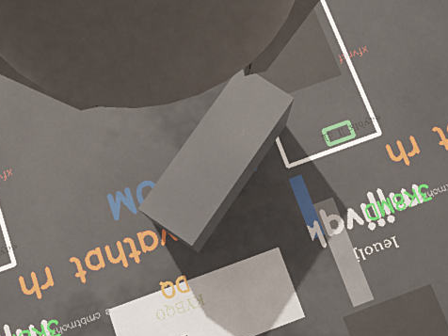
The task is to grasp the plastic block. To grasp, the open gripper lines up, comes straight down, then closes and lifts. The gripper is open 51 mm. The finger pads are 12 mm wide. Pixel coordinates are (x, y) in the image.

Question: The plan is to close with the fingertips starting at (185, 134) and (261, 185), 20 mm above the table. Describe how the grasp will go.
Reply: It's held firmly, and lifts cleanly.
